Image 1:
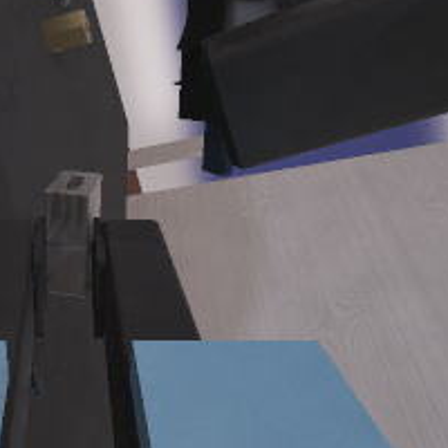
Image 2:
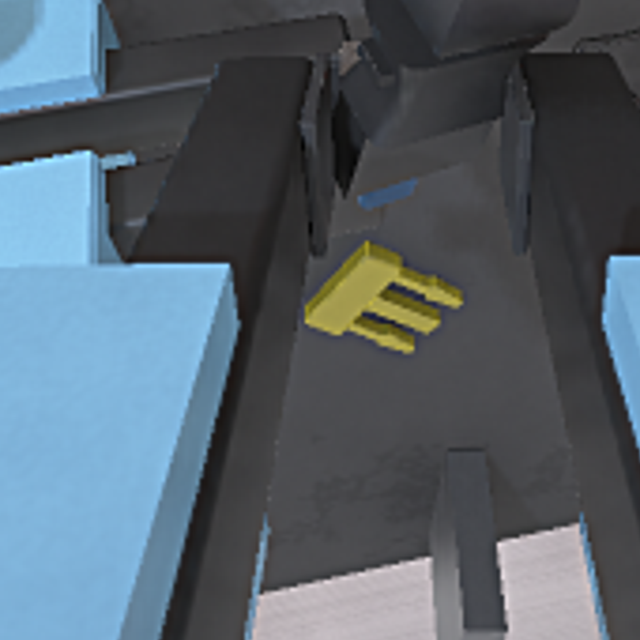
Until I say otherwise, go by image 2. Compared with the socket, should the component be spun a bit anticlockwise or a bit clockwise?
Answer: clockwise
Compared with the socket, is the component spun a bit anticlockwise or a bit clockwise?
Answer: anticlockwise
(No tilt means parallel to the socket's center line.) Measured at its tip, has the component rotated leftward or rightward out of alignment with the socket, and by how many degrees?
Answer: Leftward, 7°
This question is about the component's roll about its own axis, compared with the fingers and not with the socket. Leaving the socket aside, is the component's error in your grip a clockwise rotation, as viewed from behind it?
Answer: No
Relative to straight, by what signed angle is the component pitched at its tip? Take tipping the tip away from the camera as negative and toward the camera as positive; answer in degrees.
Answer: +4°
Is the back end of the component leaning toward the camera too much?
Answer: No
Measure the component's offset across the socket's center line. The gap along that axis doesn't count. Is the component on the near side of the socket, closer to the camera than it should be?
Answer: Yes
